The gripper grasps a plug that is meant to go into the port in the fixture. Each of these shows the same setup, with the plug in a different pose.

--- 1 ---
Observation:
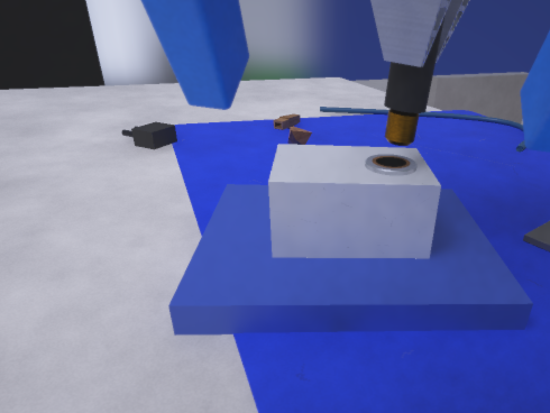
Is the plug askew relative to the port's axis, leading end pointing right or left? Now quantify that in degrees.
Left, 4.1 degrees
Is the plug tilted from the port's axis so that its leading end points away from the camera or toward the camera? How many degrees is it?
Toward, 0.9 degrees
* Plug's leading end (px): (398, 142)

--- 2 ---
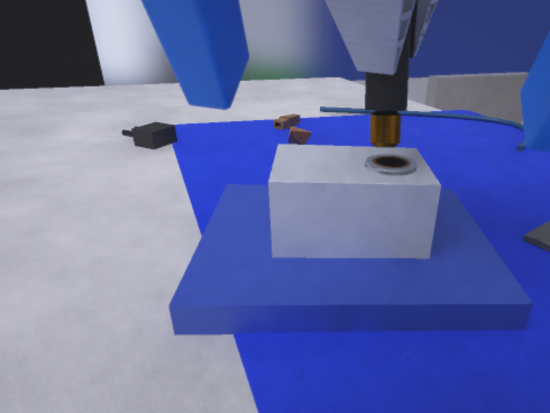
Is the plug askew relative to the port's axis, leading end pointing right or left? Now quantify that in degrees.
Right, 3.6 degrees
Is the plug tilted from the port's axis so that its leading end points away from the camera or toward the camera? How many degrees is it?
Toward, 12.4 degrees
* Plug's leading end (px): (384, 147)

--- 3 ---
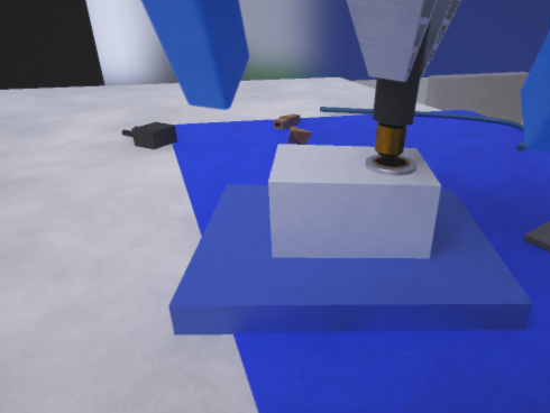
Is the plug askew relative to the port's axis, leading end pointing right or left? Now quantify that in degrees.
Left, 2.3 degrees
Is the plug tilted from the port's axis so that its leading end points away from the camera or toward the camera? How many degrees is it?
Toward, 1.0 degrees
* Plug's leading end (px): (388, 154)

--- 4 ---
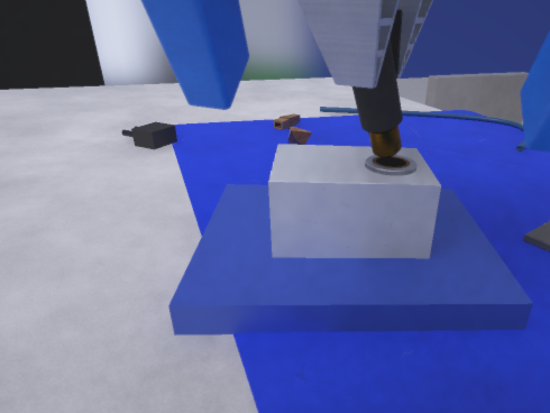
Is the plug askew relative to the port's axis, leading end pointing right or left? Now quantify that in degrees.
Right, 14.2 degrees
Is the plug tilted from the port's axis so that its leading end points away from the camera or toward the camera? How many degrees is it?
Away, 15.2 degrees
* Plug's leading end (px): (387, 152)

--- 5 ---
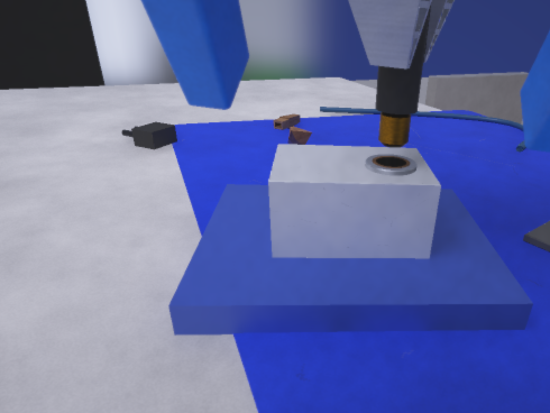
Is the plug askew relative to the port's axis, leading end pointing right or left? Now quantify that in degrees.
0.0 degrees
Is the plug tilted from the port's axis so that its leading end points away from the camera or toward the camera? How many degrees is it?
0.0 degrees
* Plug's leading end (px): (392, 144)

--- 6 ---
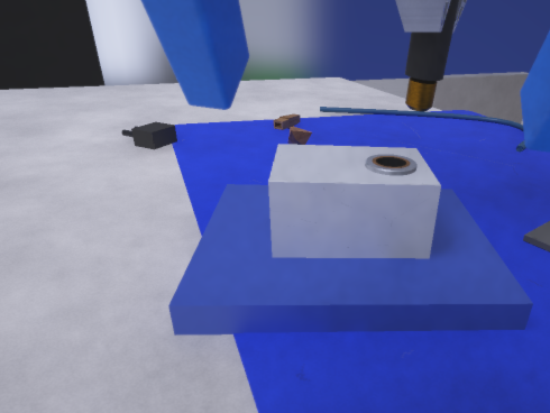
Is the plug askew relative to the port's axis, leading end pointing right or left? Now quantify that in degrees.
Left, 3.2 degrees
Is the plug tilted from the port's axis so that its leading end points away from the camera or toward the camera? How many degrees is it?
Away, 3.9 degrees
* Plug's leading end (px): (418, 108)

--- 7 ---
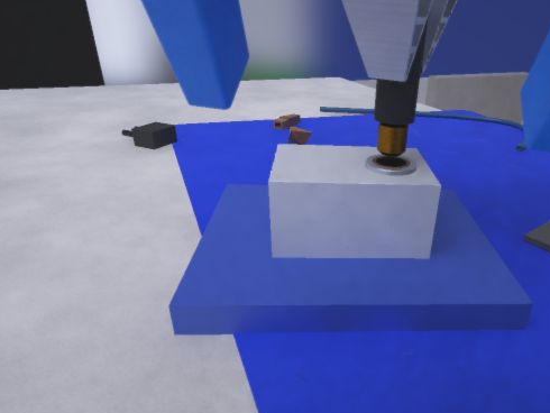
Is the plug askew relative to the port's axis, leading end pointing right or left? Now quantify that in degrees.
Left, 0.1 degrees
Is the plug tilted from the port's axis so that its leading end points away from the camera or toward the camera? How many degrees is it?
Toward, 0.3 degrees
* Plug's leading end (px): (390, 153)
